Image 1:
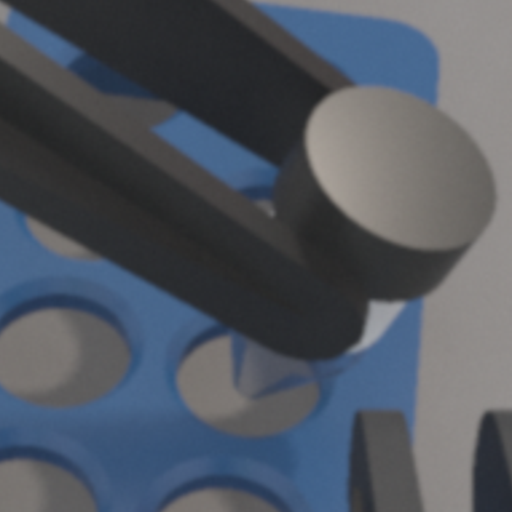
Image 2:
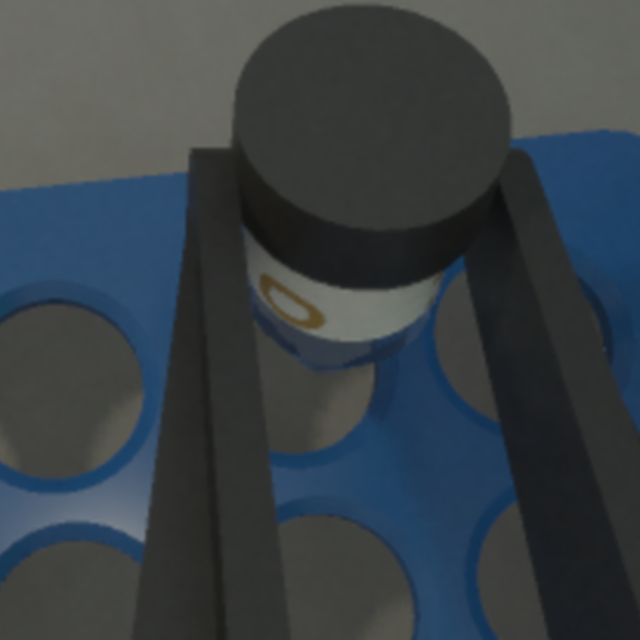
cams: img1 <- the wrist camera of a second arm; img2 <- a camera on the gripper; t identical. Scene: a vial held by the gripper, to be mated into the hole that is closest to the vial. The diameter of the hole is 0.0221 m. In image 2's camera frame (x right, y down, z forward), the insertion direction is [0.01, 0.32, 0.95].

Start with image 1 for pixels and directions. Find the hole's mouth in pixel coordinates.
[250, 368]
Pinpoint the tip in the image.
[249, 384]
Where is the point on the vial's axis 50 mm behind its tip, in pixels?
[394, 177]
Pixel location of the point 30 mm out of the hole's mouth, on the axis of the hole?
[267, 237]
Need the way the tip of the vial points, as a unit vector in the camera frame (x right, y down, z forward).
[-0.32, 0.54, 0.78]
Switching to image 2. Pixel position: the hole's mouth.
[291, 360]
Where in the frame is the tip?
[321, 354]
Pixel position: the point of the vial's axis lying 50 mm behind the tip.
[368, 125]
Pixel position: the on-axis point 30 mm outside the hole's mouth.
[325, 317]
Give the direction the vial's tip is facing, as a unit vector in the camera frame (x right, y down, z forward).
[0.03, 0.58, 0.82]
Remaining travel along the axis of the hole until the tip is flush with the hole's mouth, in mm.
1 mm
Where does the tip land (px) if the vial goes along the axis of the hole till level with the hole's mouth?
[320, 355]
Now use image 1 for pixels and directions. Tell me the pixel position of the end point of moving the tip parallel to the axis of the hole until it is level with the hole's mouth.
[248, 387]
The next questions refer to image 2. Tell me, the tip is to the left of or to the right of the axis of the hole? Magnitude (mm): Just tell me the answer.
Right, 4 mm
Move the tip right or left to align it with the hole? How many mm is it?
Left, 4 mm
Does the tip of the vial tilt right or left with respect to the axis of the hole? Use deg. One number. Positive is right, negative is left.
1
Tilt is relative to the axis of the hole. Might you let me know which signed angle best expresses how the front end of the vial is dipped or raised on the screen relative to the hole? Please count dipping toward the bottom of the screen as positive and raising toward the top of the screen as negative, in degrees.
+17°
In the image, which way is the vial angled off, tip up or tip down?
Tip down
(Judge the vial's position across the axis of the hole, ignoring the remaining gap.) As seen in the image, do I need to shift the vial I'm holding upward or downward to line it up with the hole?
downward
